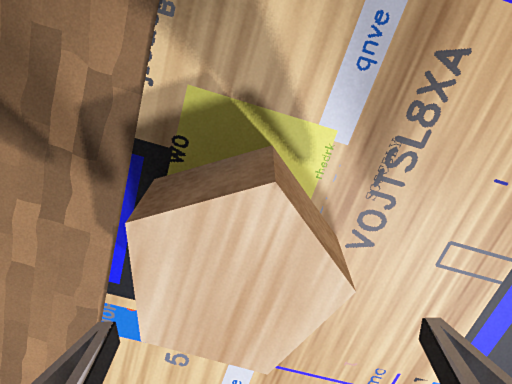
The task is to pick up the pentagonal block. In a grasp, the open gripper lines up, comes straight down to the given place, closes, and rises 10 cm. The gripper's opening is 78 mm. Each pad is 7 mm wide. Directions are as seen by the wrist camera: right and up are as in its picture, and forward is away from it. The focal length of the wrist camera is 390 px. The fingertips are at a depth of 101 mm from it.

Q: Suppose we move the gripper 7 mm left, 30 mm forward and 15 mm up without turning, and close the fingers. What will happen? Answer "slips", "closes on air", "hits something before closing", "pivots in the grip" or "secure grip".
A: secure grip

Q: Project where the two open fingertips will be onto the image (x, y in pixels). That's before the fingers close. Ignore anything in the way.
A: [130, 255] and [362, 251]

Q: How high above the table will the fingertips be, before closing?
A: 12 mm
